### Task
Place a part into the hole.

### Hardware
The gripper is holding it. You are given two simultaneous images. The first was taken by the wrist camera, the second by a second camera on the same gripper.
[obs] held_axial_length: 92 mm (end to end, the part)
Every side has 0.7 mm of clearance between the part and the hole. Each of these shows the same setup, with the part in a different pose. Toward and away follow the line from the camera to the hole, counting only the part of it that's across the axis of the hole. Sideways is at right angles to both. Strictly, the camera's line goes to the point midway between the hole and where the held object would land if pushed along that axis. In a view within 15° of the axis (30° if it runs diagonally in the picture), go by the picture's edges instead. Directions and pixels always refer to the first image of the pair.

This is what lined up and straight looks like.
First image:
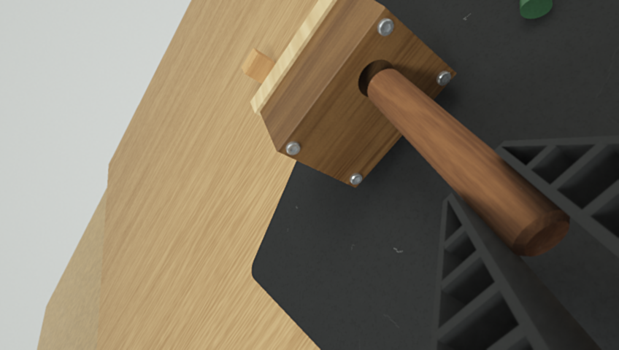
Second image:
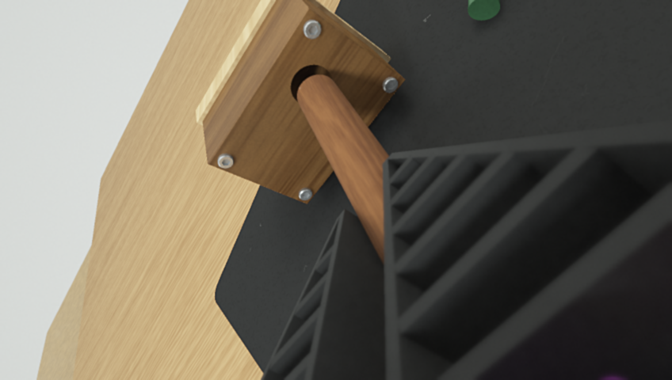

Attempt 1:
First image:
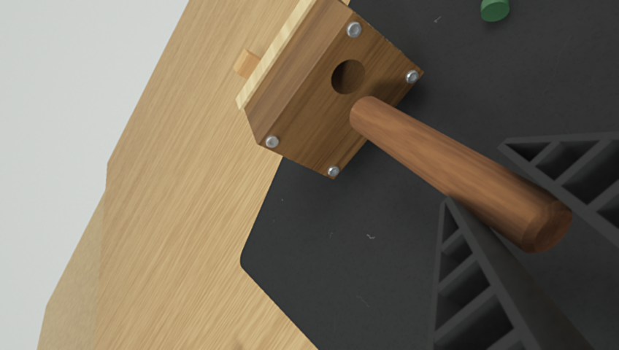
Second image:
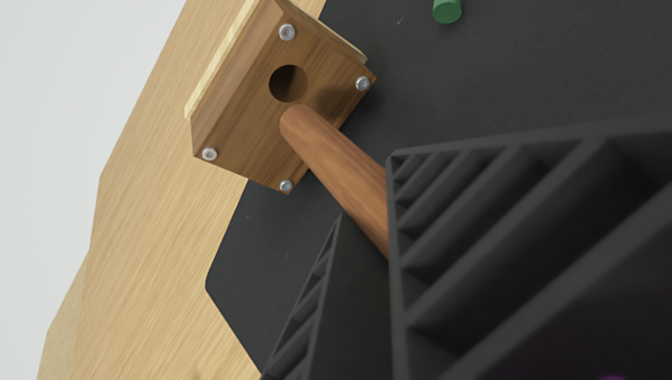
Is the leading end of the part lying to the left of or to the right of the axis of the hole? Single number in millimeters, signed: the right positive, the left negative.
-5.5

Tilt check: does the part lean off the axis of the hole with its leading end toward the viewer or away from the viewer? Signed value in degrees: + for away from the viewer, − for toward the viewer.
2
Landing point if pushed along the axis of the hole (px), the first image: [343, 89]
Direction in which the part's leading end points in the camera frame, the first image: [-0.40, -0.45, 0.80]

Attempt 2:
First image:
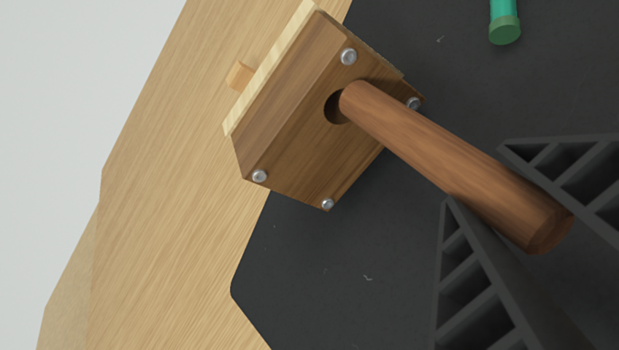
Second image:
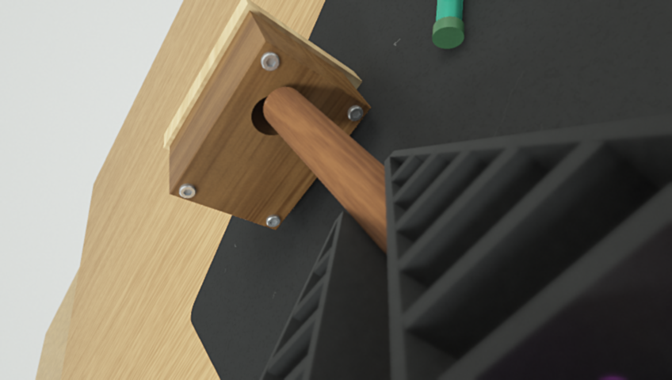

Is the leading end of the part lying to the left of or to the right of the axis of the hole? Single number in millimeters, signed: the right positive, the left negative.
5.9
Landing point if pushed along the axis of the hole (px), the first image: [350, 94]
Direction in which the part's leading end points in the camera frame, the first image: [-0.48, -0.53, 0.70]
